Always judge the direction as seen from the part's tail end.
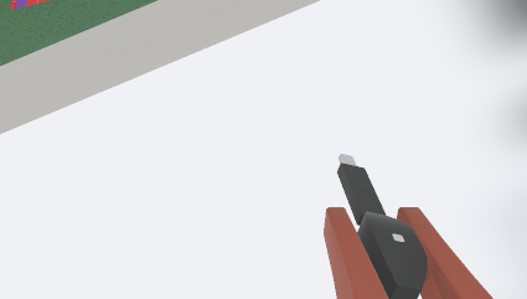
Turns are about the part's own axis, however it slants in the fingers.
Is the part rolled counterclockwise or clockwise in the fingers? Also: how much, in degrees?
Clockwise, 13 deg
